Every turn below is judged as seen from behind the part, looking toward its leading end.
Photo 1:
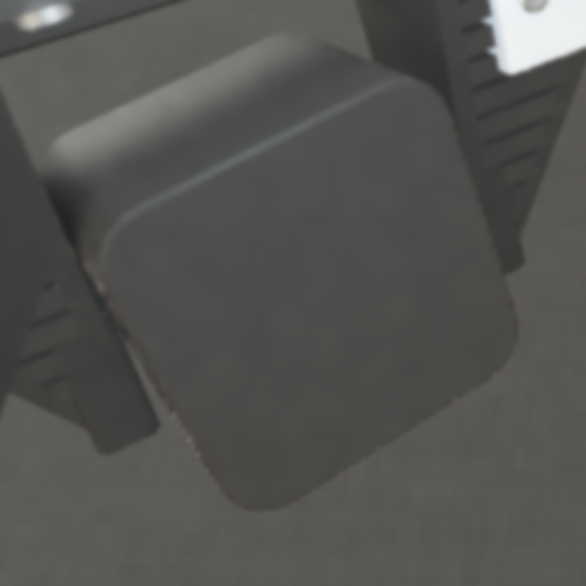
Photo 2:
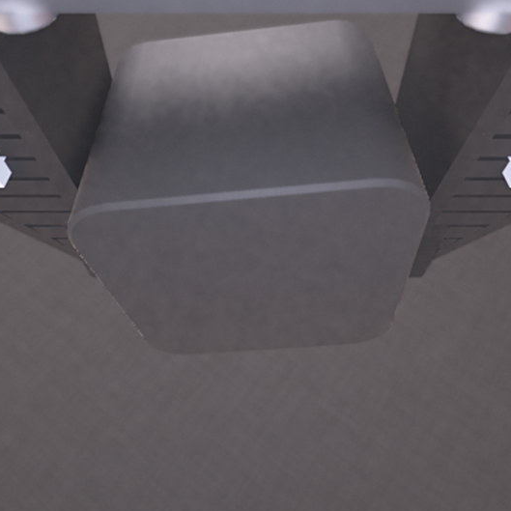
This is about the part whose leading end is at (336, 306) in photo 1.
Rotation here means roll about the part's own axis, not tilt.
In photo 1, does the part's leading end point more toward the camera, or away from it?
toward

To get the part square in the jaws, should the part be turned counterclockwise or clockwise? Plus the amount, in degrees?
counterclockwise, 6 deg
